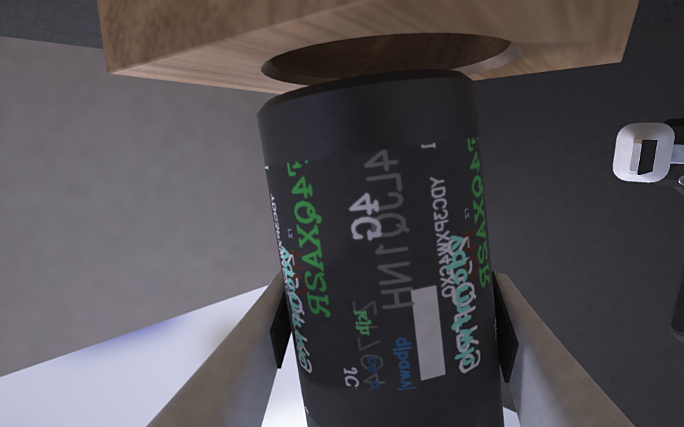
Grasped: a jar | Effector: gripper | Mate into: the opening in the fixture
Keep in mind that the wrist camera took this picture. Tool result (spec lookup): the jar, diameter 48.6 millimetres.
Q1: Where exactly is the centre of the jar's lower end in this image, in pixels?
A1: [362, 94]
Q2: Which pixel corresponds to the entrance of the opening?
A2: [386, 68]
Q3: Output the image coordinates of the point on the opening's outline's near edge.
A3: [390, 37]
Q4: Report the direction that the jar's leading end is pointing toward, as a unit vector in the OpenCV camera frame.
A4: [-0.13, -0.98, -0.14]
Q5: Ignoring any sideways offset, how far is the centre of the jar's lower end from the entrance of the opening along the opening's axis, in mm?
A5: 5.0 mm
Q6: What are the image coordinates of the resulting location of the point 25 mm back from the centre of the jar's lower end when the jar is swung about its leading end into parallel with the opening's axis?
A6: [366, 202]
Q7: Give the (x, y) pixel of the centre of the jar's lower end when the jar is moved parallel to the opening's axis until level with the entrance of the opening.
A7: [361, 71]
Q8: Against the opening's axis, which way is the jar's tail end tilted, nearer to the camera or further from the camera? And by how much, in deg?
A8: 1° nearer
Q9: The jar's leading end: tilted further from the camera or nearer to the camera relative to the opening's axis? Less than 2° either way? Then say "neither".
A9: neither
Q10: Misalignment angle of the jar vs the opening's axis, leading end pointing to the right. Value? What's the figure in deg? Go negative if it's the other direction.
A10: -5
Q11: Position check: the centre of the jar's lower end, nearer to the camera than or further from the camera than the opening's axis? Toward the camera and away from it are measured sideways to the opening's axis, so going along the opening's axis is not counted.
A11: further
